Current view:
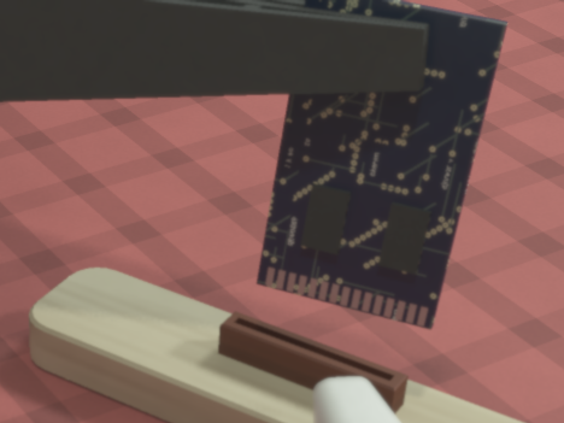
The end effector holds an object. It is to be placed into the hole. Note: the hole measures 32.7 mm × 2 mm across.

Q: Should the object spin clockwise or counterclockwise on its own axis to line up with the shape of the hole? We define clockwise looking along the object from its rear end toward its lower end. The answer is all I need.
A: clockwise

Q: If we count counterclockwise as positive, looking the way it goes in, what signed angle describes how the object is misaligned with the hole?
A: 12°

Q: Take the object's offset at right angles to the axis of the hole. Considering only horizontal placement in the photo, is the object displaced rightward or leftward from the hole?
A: It's displaced rightward.

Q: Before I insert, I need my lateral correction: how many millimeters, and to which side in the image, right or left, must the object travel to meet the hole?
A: 5 mm, left

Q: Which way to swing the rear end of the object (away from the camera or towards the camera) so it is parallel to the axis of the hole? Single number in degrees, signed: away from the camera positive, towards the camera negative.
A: -8

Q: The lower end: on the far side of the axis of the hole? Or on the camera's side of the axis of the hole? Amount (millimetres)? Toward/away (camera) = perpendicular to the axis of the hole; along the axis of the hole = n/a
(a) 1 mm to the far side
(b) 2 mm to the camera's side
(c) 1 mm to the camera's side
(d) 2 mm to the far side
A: b

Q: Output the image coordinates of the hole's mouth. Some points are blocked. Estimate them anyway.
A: (312,348)

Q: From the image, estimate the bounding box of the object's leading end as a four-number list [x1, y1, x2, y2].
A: [256, 281, 432, 330]

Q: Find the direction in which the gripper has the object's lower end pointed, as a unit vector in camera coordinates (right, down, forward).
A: [-0.08, 0.83, 0.54]

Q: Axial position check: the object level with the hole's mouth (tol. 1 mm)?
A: no

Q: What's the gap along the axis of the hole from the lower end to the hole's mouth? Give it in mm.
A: 12 mm

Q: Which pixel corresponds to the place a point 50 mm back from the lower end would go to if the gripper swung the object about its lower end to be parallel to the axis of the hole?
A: (377,42)

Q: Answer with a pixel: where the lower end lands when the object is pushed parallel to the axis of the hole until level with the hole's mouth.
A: (336,358)
